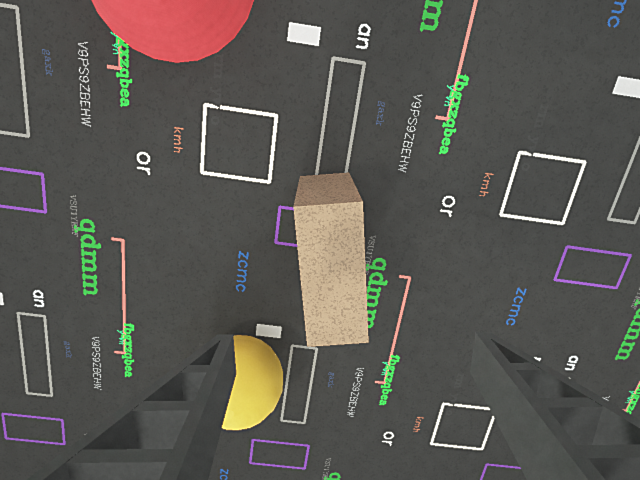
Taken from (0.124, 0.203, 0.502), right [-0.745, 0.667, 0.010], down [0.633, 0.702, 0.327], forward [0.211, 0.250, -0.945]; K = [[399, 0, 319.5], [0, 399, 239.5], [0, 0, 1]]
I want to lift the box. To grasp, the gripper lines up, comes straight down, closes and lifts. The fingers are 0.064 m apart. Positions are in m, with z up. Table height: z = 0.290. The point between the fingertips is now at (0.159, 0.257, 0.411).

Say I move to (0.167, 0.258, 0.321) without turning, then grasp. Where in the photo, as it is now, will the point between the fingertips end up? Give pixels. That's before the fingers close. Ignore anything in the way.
(325, 254)

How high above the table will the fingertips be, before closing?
0.031 m

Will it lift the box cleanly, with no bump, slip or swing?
Yes
